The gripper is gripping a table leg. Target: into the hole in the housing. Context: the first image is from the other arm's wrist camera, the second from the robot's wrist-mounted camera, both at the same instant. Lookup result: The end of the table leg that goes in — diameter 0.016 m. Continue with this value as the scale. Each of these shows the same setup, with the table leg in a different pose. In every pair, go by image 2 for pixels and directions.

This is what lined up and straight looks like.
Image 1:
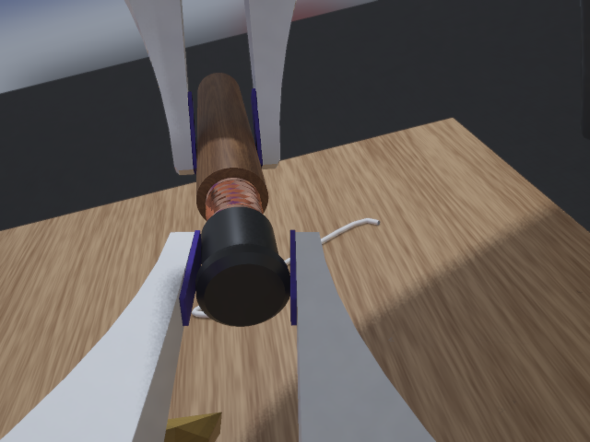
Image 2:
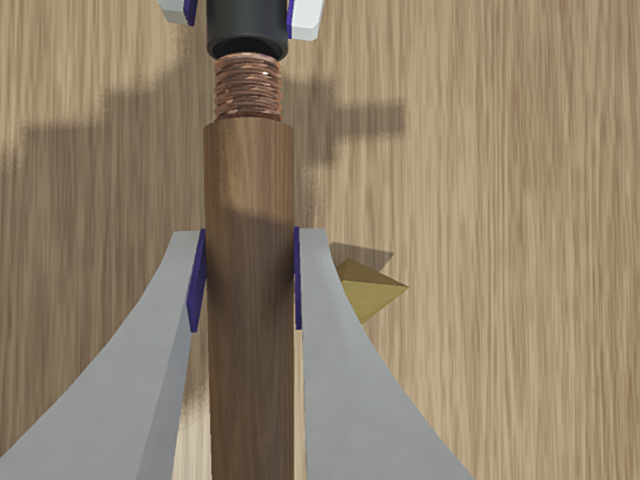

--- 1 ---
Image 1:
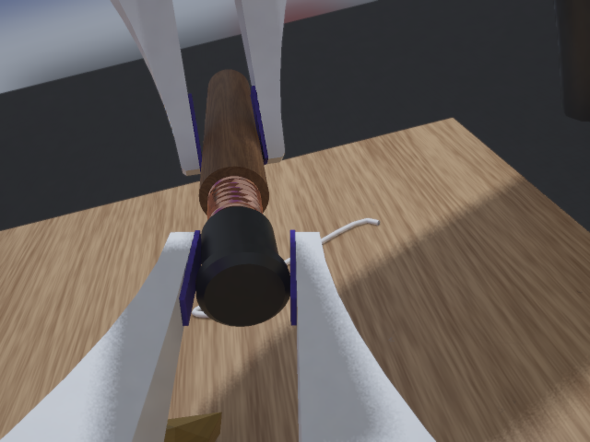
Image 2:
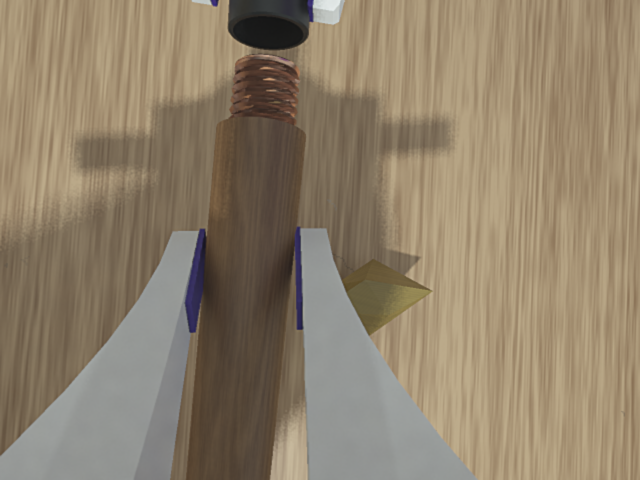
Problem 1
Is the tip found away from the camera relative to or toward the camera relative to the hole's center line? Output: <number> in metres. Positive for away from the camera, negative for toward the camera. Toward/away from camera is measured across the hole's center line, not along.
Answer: 0.0021
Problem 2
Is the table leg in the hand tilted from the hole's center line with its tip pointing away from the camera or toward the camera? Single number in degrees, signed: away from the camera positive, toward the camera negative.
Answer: 1
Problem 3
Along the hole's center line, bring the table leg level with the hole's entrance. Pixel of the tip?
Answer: x=269, y=37
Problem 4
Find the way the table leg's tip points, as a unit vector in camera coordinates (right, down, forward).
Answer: [0.08, -0.99, 0.15]

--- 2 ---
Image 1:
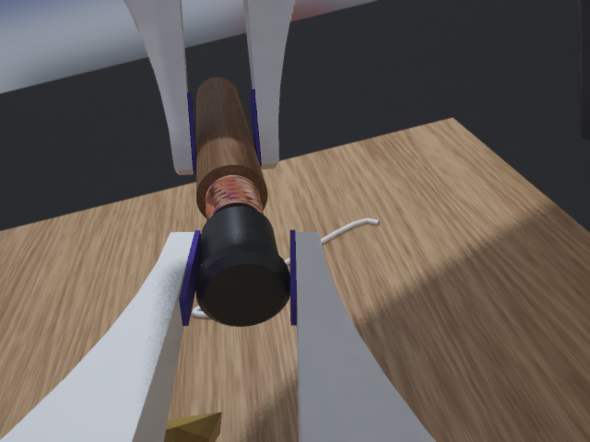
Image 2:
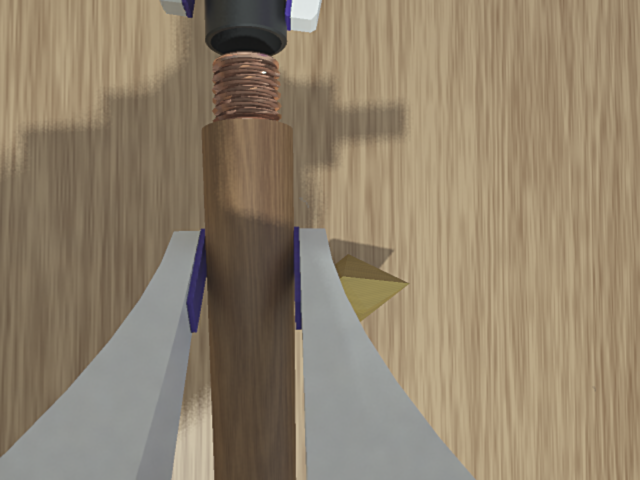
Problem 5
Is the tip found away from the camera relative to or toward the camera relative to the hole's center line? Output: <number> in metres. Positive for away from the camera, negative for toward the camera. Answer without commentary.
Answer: -0.0002
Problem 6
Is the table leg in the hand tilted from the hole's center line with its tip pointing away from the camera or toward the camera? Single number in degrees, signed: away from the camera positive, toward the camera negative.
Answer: -2
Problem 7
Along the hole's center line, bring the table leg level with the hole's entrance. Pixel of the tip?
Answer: x=245, y=43
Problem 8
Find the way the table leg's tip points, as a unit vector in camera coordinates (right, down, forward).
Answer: [-0.03, -1.00, 0.09]

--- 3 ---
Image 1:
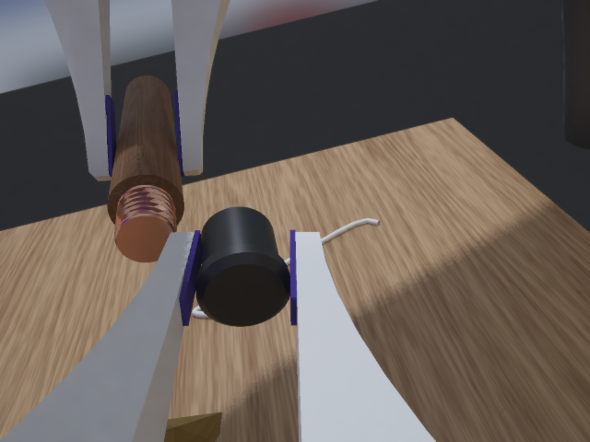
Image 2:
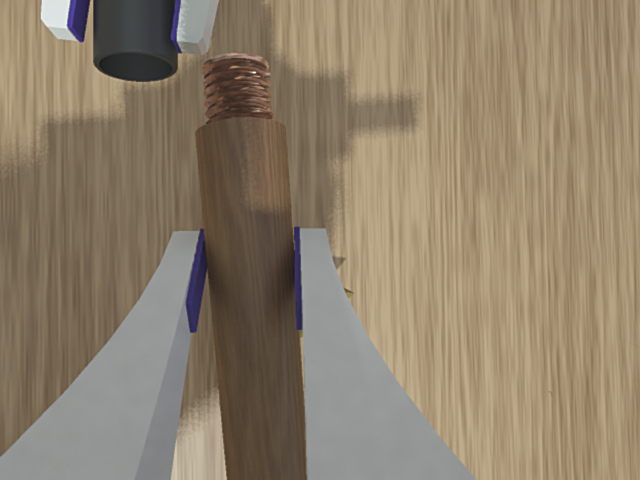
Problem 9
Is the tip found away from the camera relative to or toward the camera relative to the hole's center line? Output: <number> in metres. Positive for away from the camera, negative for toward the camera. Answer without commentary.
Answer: -0.0050
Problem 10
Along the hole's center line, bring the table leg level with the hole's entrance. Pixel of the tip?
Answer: x=235, y=63
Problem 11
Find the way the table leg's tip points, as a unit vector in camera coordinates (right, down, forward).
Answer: [-0.09, -0.99, 0.11]

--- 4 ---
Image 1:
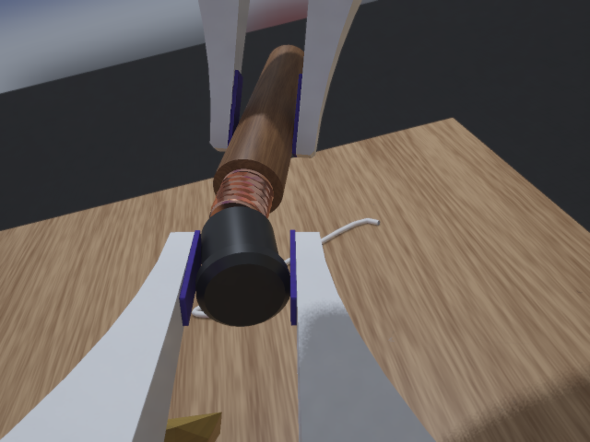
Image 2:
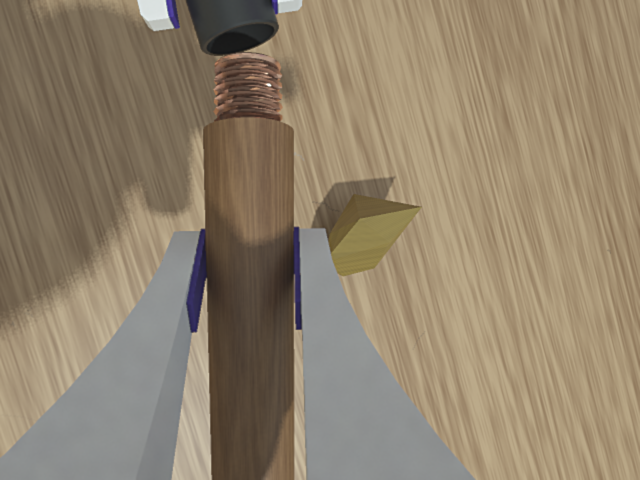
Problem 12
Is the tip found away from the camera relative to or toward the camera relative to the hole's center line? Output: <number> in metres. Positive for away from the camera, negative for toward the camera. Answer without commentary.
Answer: 0.0000
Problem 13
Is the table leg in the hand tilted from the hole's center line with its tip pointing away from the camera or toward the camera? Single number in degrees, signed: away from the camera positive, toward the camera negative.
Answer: 7
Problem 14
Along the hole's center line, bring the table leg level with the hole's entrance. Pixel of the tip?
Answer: x=239, y=39
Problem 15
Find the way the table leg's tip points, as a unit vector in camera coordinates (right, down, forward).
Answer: [-0.03, -0.99, 0.12]

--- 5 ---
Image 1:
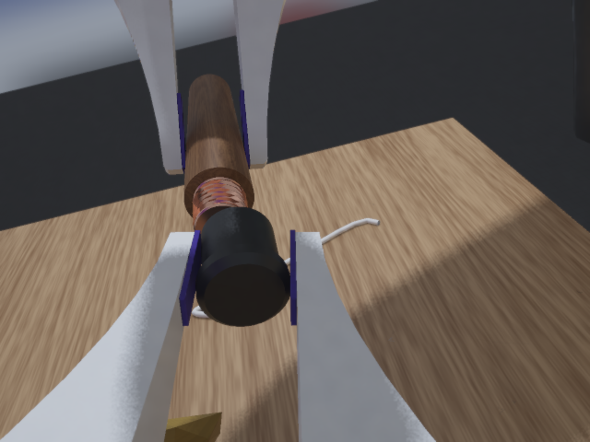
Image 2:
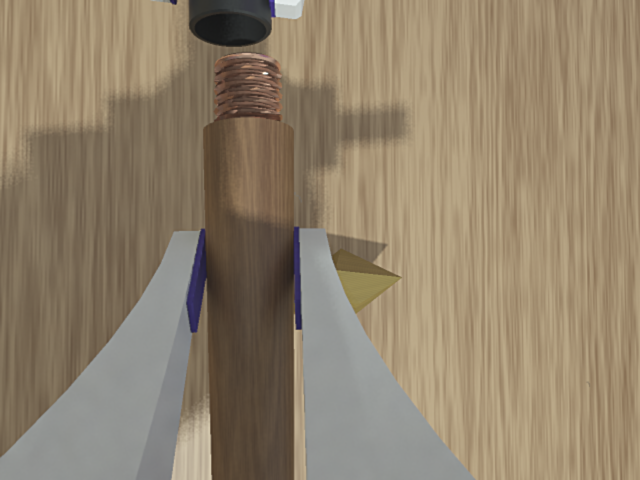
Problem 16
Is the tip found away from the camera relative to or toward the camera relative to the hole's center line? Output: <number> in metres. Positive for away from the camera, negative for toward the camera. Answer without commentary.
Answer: 0.0016
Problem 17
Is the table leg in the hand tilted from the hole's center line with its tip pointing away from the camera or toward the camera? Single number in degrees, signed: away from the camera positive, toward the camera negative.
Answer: 0
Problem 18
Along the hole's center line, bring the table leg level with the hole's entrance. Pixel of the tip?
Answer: x=247, y=34
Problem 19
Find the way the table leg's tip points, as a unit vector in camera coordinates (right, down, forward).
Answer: [-0.03, -0.99, 0.12]
